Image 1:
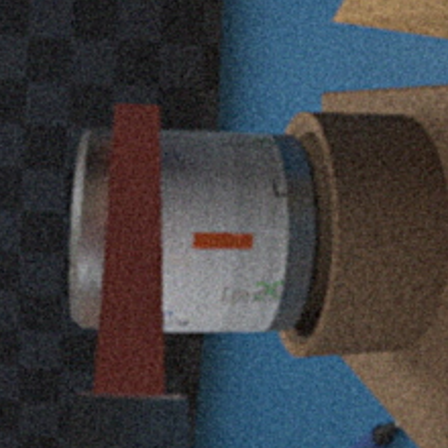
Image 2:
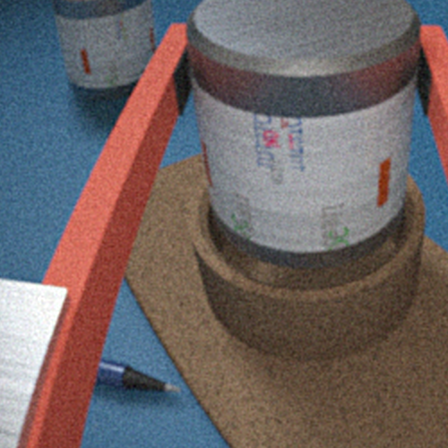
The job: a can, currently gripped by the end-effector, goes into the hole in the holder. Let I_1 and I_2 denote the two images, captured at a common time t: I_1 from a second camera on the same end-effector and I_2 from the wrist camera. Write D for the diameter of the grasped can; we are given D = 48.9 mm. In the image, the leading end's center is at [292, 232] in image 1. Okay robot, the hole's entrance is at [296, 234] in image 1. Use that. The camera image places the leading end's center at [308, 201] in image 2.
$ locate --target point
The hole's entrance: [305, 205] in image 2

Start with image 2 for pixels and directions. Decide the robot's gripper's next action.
It's lined up and straight, so slide it straight in.
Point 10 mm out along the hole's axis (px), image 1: [258, 234]
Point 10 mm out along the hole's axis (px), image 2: [304, 175]
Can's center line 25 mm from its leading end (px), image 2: [305, 121]
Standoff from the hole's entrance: 1.2 mm
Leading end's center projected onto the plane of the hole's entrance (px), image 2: [308, 205]
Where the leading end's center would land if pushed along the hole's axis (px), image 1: [297, 232]
